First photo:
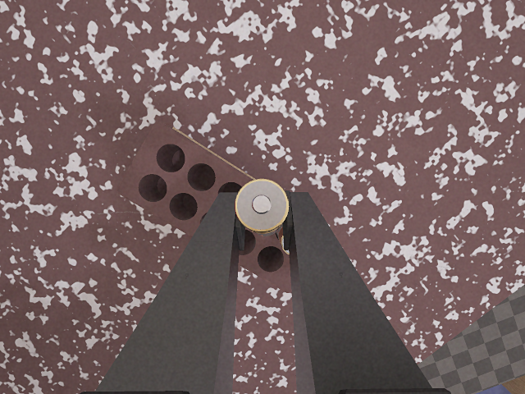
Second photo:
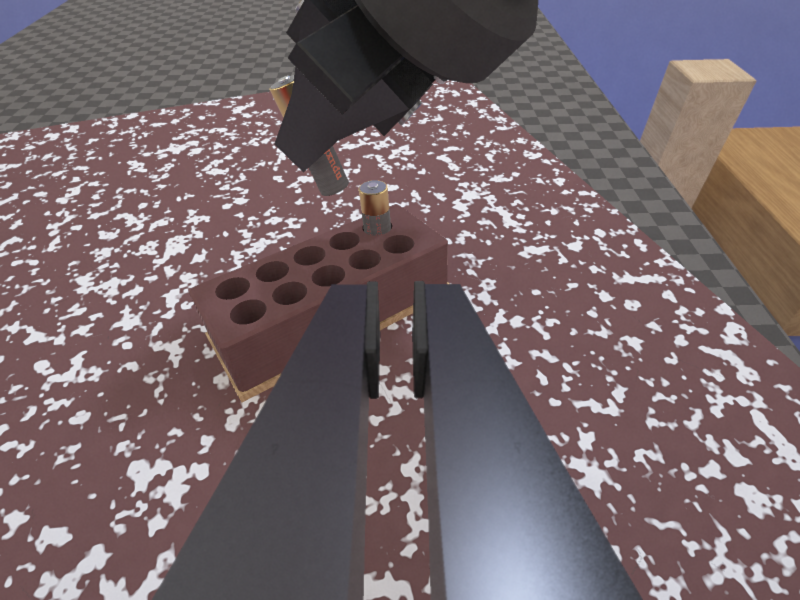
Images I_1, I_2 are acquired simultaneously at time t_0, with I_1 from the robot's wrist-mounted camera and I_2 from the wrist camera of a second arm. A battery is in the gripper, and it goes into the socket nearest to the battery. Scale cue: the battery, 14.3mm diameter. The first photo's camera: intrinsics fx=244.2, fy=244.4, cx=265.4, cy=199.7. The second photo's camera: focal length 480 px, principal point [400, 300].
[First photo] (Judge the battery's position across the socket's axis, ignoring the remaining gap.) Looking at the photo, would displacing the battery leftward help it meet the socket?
Yes
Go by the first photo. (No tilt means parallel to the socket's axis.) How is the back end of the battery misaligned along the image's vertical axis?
Tilted up
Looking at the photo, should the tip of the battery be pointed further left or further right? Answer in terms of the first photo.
It should be pointed further left.
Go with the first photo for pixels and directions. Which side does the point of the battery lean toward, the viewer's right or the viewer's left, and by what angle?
The viewer's right, 4°
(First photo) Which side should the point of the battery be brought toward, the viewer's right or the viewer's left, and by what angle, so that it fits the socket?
The viewer's left, 4°
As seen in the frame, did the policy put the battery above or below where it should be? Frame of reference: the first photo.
Above
